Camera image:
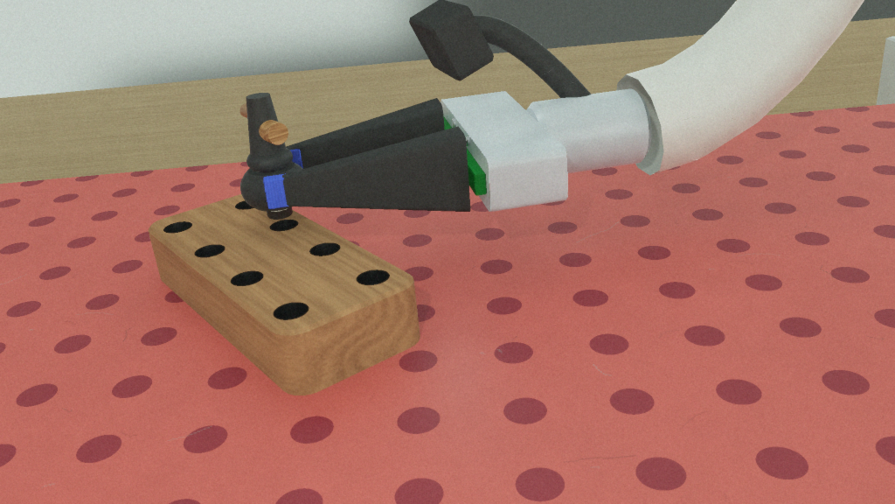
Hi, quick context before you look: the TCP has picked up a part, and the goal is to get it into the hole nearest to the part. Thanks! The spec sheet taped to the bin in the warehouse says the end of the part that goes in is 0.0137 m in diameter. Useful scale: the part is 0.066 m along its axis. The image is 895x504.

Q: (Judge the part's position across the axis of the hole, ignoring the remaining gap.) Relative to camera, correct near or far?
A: Near
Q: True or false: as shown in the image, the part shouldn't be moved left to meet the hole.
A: True
